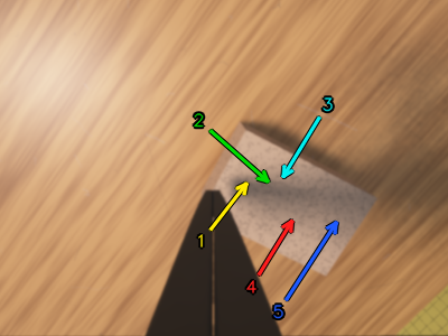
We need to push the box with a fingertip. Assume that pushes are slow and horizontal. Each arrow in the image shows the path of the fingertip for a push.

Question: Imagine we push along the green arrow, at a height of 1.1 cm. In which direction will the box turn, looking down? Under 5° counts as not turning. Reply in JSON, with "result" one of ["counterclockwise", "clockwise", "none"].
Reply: {"result": "none"}
